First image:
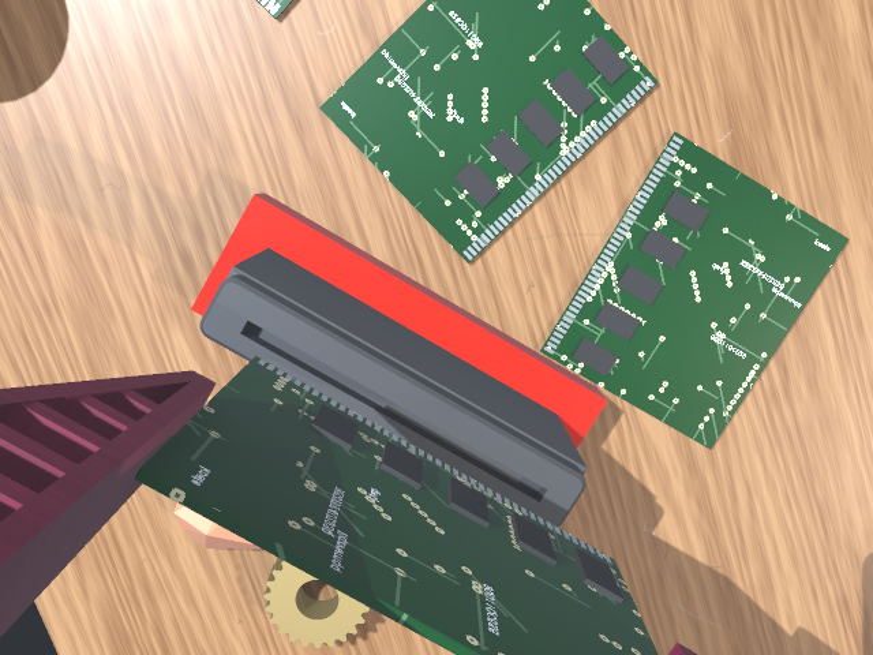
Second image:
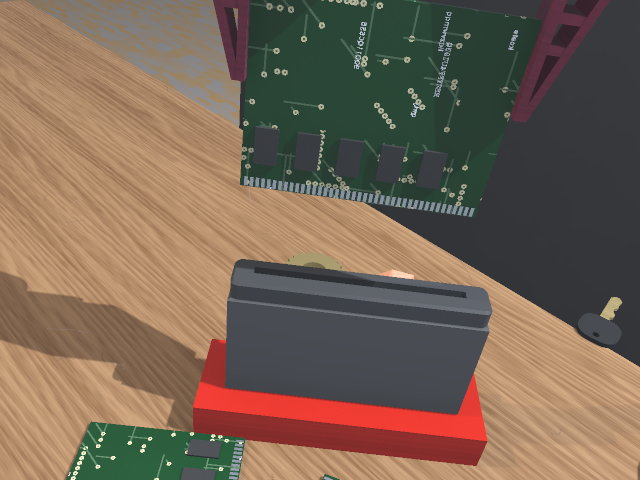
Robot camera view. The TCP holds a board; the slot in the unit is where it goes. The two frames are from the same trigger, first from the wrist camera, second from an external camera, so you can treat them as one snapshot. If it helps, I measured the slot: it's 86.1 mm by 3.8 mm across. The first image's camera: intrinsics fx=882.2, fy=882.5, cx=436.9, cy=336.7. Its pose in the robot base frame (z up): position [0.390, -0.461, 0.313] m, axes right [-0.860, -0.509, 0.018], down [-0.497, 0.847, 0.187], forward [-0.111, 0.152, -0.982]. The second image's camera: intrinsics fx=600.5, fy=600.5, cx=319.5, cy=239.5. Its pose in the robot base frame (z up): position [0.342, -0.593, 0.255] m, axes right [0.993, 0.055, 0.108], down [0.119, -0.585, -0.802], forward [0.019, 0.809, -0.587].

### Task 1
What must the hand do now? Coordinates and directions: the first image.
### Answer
Shift the board 9.1 mm to the left and 1.7 mm further from the camera. Then push it straight in.
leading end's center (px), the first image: [436, 462]
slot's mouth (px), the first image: [397, 413]
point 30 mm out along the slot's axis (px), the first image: [393, 451]
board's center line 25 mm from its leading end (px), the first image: [436, 508]
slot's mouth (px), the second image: [360, 282]
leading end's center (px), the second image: [358, 200]
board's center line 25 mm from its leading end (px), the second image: [370, 136]
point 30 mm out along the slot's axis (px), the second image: [372, 221]
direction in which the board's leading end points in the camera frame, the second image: [-0.13, 0.80, 0.59]
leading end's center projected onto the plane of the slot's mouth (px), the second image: [342, 290]
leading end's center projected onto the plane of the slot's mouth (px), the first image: [433, 407]
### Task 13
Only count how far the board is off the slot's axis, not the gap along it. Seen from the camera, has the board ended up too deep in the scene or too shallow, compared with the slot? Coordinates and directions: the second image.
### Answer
Too shallow
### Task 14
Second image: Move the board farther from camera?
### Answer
Yes
